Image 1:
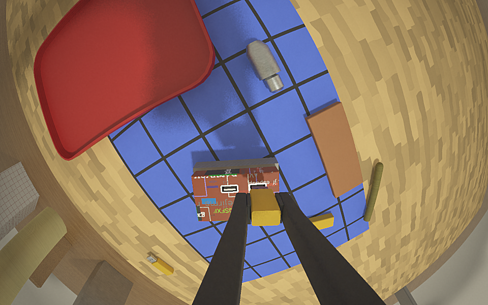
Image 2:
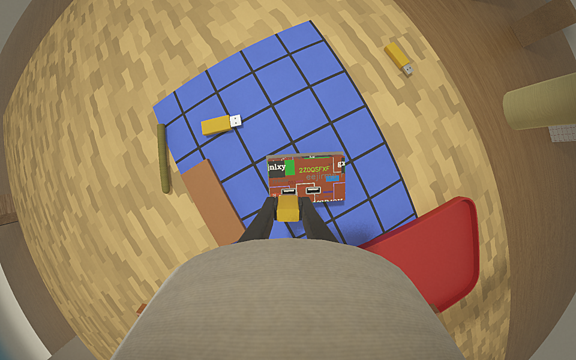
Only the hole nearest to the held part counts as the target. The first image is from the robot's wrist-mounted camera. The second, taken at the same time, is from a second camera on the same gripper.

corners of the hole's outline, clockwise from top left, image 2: (282, 189), (295, 189), (295, 194), (282, 194)
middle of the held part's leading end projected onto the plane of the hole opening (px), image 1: (258, 185)
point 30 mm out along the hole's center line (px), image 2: (289, 202)
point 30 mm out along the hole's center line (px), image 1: (260, 203)
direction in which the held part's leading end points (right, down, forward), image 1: [0.00, -0.17, 0.98]
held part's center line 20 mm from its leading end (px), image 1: (262, 199)
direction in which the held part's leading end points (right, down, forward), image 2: [0.00, -0.22, 0.97]
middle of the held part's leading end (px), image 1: (259, 188)
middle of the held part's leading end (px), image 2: (288, 196)
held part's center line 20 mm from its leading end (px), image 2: (288, 203)
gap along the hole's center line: 8.4 mm
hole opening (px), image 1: (257, 187)
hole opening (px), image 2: (288, 191)
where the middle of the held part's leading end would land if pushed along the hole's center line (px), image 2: (288, 193)

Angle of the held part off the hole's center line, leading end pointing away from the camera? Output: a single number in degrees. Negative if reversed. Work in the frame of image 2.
0
